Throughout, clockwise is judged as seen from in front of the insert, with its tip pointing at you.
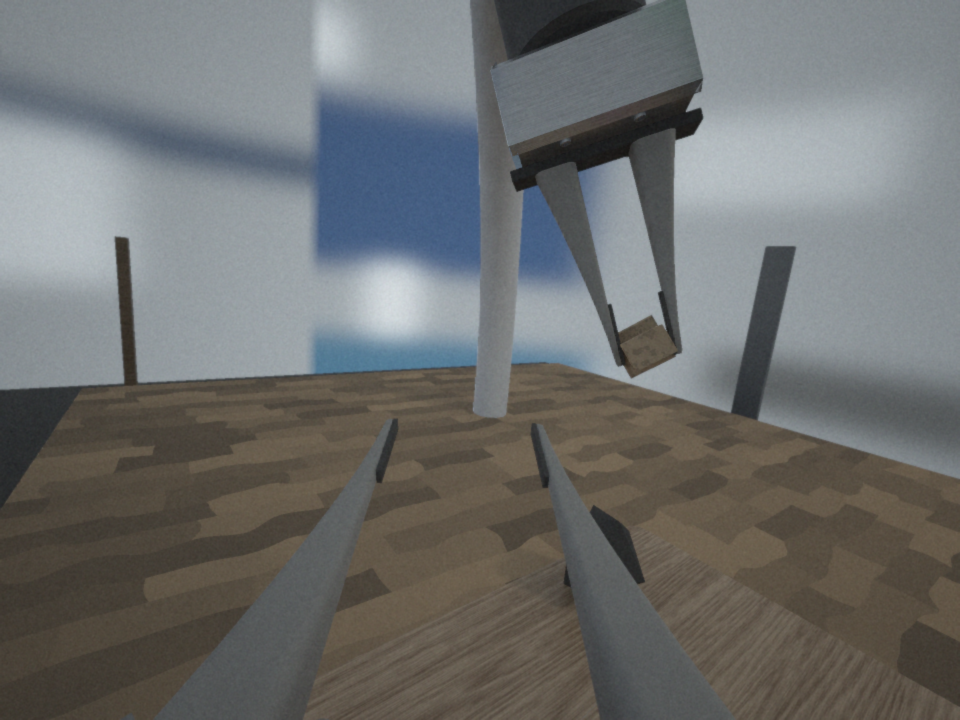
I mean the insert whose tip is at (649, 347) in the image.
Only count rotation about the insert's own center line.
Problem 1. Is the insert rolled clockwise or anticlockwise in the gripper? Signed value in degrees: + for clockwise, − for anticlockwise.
-16
